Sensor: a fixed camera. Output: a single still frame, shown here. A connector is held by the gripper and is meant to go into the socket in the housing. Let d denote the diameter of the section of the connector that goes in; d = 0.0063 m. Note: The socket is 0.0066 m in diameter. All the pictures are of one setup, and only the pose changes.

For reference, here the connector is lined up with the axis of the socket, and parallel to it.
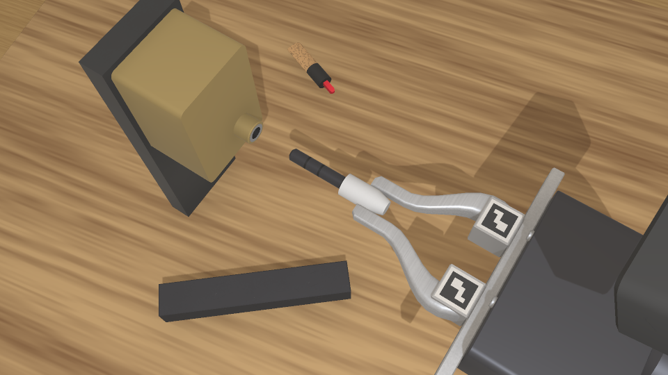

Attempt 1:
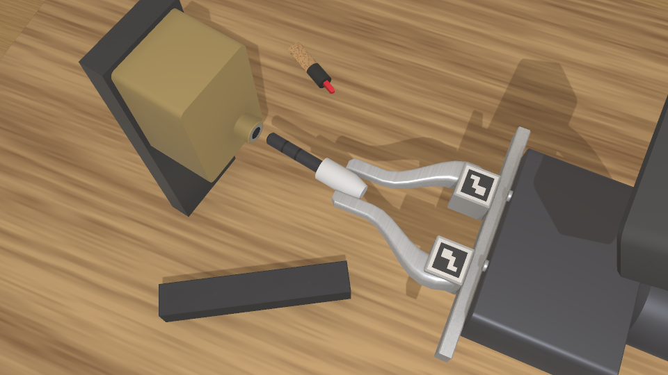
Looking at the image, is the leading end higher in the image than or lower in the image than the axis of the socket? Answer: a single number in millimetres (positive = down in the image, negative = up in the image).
-1

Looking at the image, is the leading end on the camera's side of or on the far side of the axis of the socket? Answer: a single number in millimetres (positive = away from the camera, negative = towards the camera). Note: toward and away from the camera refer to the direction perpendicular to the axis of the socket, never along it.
-5

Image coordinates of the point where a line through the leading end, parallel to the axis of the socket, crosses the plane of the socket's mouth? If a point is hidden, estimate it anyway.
[254, 128]

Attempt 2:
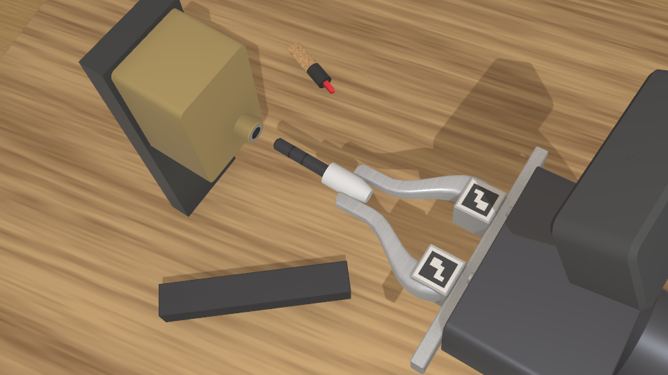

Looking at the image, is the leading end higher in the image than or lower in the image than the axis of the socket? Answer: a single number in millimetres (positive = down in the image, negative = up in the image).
-1

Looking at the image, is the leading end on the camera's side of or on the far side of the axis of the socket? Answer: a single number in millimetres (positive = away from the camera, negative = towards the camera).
+1

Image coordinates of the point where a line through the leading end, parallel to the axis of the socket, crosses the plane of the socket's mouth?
[257, 132]

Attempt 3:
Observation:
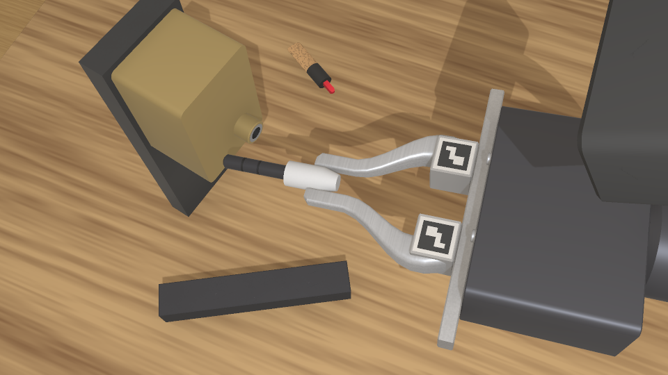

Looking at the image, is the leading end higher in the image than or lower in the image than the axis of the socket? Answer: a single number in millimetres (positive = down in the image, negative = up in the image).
+18

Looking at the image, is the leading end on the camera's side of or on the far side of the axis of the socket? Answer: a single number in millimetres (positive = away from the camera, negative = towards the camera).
-23

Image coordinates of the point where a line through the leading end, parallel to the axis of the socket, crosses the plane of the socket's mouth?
[218, 156]

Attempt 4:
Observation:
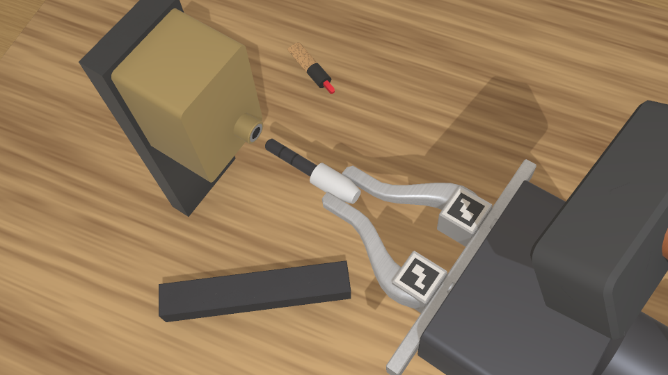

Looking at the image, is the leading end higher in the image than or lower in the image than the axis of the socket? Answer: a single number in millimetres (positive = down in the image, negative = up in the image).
+1

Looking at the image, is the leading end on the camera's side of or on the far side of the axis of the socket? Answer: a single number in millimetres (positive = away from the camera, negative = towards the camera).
+4

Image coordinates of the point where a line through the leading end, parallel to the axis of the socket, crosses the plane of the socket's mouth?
[257, 137]

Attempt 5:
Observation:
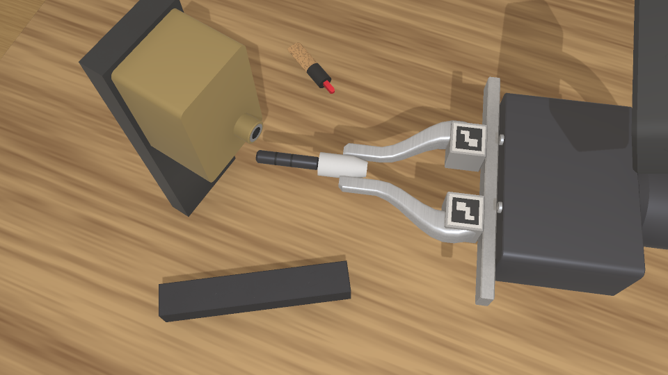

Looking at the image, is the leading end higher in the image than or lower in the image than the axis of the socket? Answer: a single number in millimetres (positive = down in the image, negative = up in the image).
+10

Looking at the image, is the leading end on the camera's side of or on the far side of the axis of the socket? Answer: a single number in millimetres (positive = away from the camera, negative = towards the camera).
-3

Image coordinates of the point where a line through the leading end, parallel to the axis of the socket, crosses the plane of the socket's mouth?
[243, 148]
